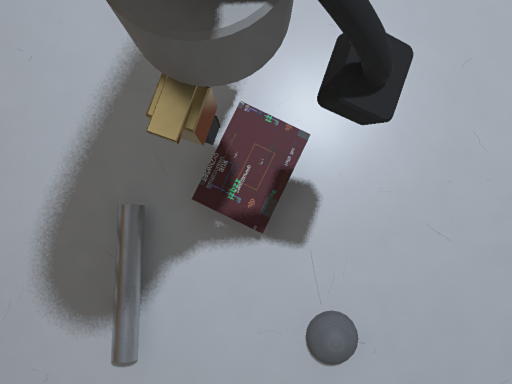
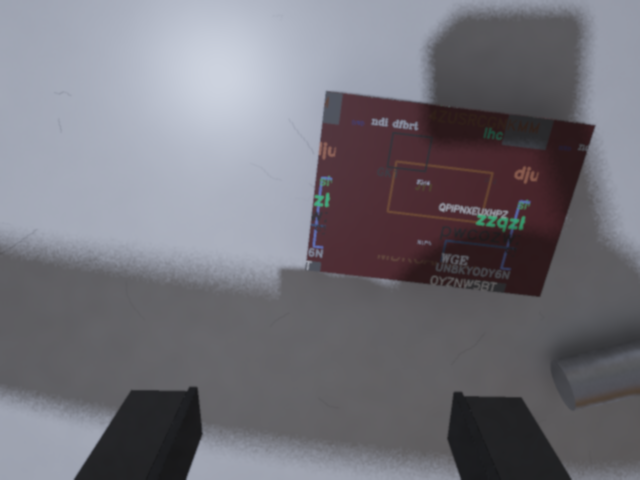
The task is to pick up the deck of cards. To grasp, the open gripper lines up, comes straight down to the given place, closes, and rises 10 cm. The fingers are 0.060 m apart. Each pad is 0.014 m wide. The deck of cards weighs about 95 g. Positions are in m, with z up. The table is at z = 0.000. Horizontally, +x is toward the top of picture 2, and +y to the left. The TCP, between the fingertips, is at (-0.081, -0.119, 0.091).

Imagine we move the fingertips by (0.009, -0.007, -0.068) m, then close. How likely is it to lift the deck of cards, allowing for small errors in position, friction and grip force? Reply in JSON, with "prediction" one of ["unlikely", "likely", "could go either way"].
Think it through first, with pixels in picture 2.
Open fingertips: (266, 266) and (424, 268)
Their height above the table: 0.023 m
Way in: clear.
Between the pads: nothing. They close 0.005 m short of it.
Answer: {"prediction": "unlikely"}
